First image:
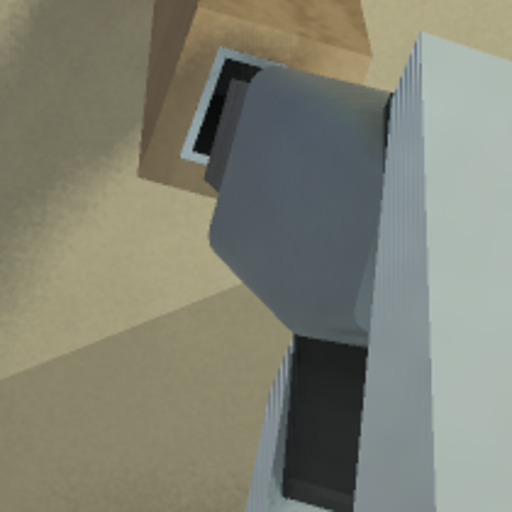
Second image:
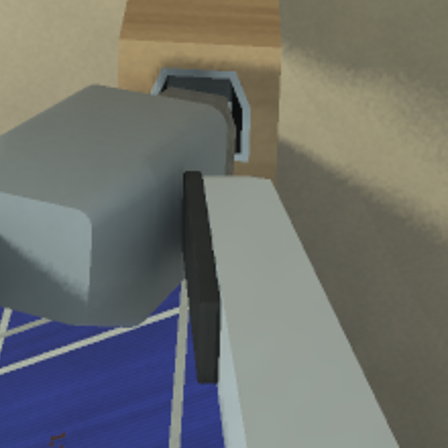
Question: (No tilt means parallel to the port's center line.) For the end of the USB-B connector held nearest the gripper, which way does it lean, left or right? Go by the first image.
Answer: right
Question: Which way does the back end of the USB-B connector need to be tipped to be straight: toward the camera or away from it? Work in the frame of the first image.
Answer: The back end needs to be tipped away from the camera.
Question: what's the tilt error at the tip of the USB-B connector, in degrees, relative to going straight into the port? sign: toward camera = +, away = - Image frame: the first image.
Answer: -13°
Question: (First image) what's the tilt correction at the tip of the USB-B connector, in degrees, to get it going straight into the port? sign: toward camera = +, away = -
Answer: +13°
